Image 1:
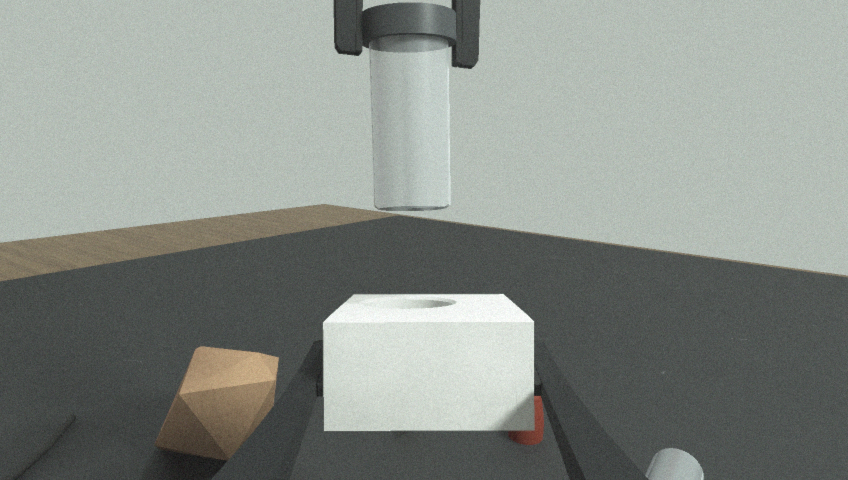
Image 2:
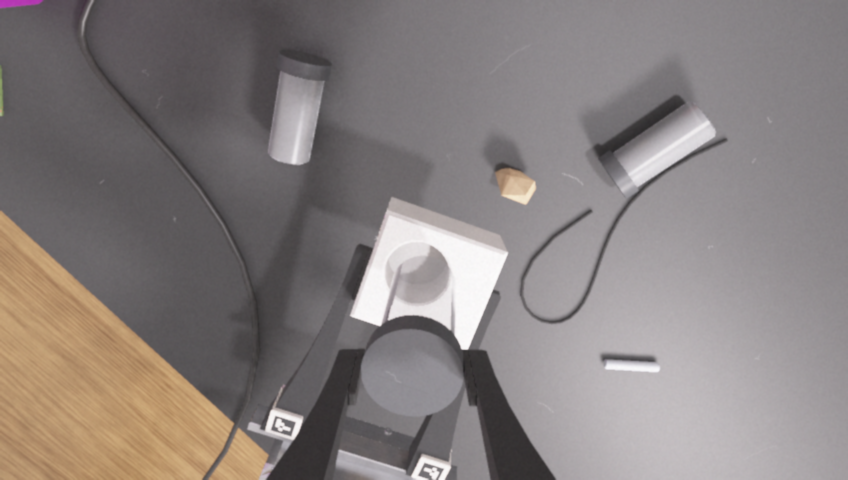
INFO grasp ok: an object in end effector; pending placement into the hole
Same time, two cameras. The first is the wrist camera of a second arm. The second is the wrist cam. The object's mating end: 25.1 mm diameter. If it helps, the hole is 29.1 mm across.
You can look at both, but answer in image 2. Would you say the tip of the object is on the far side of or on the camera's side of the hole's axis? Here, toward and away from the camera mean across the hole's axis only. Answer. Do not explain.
camera's side
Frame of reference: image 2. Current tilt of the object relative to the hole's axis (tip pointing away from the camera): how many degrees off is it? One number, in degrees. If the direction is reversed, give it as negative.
-6
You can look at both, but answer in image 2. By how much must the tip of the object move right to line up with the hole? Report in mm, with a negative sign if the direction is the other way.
-3.3
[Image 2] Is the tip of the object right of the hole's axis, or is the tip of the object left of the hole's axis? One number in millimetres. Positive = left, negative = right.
-3.3
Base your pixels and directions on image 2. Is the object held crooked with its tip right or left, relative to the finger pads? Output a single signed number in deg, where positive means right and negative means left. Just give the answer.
4
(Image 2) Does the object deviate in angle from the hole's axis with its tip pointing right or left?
right
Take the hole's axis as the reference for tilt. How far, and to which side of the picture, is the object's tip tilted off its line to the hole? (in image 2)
3° to the right
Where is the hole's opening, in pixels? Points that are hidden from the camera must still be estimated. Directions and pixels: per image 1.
[408, 302]
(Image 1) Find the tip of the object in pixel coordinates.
[412, 208]
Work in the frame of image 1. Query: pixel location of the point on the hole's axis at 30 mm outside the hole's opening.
[407, 207]
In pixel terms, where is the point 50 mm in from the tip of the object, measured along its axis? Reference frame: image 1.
[408, 50]
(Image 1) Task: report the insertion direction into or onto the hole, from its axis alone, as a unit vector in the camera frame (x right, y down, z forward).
[0.00, 1.00, 0.02]
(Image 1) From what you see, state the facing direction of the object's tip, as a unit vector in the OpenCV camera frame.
[0.02, 0.99, 0.13]
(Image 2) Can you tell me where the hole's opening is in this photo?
[416, 273]
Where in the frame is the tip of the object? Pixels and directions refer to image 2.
[424, 284]
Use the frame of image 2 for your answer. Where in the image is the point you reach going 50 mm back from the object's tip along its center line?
[414, 354]
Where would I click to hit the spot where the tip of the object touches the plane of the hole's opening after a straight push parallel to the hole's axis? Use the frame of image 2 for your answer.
[424, 260]
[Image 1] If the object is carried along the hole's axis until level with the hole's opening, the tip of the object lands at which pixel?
[412, 299]
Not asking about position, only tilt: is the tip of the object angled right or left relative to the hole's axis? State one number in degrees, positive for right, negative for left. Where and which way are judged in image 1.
1
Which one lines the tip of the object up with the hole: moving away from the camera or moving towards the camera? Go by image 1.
towards
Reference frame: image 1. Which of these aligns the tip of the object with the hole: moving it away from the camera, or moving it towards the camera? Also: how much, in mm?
towards, 6.8 mm
